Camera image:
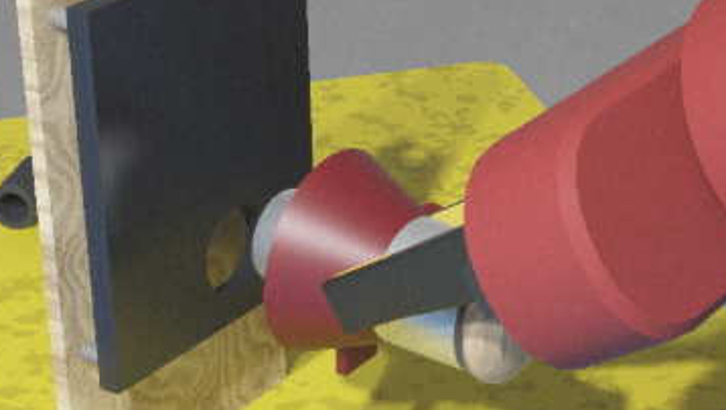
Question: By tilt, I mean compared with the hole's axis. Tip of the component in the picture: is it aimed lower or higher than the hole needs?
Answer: higher

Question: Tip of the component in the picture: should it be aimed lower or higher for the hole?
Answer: lower

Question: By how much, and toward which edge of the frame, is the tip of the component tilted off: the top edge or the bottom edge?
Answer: 2.6° toward the top edge

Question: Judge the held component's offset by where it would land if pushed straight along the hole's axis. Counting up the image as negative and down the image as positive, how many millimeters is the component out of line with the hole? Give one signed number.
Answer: -7 mm

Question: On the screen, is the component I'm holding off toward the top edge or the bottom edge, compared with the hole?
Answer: top

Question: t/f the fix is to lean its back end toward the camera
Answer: true

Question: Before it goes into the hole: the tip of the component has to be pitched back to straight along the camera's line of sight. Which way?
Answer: Away from the lens

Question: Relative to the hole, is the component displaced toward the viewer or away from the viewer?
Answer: Toward the viewer

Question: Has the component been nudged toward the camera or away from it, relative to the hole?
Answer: Toward it
